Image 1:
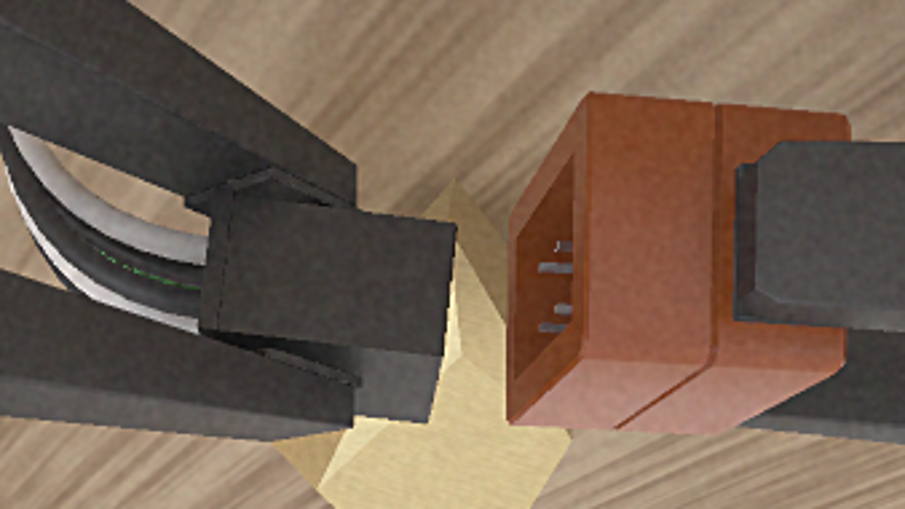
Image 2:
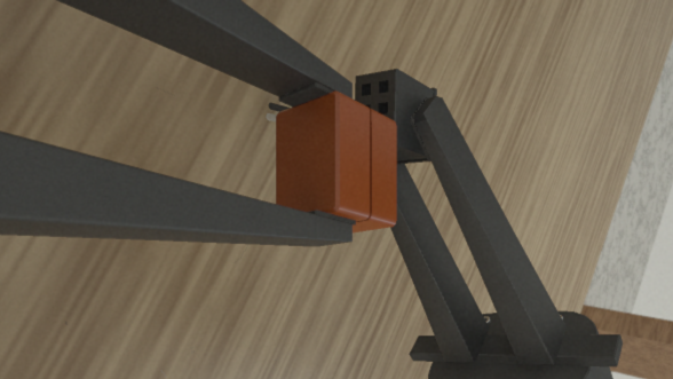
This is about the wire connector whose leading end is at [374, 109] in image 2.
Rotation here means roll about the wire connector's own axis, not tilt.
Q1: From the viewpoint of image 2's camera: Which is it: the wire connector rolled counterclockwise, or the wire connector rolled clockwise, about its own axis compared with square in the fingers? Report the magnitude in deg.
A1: Clockwise, 6°
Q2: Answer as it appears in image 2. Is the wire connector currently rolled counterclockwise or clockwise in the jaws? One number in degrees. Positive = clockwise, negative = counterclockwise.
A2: +6
